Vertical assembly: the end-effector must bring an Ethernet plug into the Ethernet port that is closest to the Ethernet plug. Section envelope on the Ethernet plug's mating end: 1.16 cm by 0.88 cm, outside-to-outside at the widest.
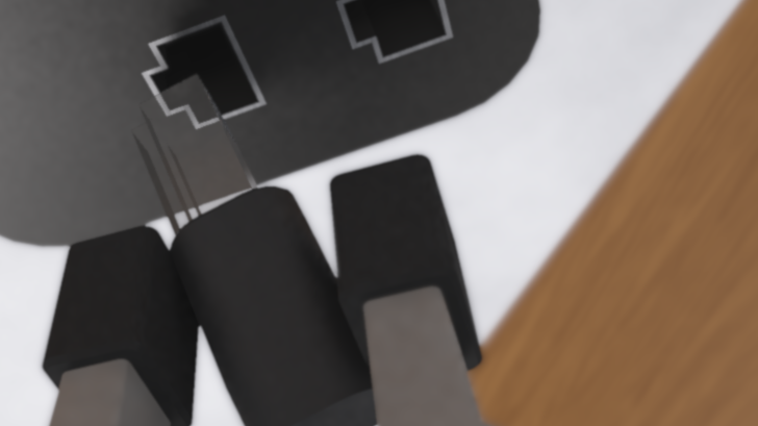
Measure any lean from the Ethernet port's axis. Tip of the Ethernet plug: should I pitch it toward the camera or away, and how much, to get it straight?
Away, 12°
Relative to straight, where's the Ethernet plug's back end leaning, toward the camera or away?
It's leaning away from the camera.
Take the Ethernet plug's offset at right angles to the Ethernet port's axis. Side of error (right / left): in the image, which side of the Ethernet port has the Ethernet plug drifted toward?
Left
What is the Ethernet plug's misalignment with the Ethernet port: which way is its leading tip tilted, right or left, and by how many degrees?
Left, 13 degrees
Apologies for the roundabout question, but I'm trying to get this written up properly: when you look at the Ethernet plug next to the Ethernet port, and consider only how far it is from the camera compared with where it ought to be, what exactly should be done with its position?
Move it closer to the camera
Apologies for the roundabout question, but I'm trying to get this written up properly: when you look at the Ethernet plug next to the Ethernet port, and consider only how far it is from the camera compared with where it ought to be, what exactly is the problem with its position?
It's too far from the camera
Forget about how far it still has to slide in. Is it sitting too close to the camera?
No
